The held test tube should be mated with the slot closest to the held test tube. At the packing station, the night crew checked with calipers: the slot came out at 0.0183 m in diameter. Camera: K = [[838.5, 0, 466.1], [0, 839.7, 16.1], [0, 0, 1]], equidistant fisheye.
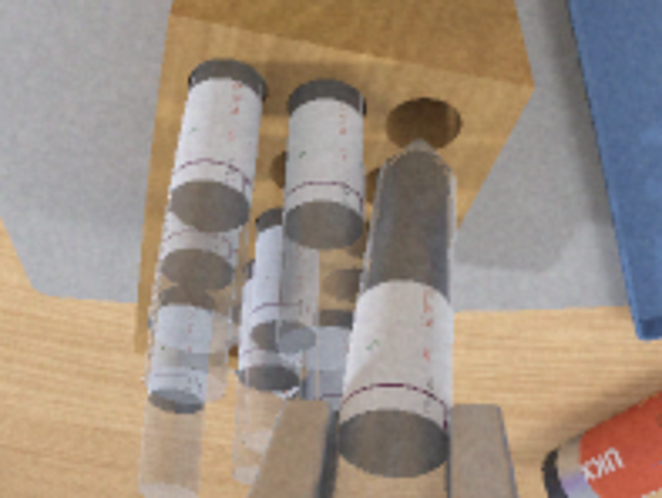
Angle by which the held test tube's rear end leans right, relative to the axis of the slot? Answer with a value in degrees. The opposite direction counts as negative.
-5
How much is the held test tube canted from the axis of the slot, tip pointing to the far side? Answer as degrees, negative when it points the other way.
17
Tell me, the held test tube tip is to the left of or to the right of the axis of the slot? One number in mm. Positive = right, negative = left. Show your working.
Tip at [419, 147], slot at [423, 125]
Gap along the axis ≈ 8.3 mm
Pushed straight in, it lands at [417, 121]
Its miss has a component of 5.0 px left
Scale that way ≈ 4.26 px/mm
Offset = 5.0 / 4.26 = 1.2 mm
Answer: -1.2
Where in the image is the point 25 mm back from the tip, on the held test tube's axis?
[413, 211]
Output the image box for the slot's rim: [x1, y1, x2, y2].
[384, 98, 461, 151]
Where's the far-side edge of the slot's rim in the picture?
[425, 151]
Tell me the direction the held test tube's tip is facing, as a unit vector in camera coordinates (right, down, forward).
[0.00, -0.38, 0.93]
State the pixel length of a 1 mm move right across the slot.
4.2
